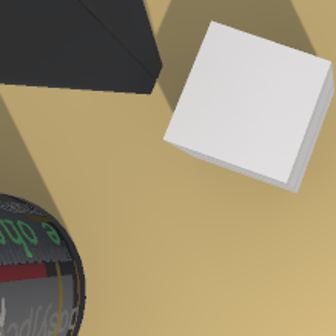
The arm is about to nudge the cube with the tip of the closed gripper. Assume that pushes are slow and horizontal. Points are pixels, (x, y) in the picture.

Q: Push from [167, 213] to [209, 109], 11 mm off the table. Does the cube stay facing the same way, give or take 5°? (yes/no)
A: no
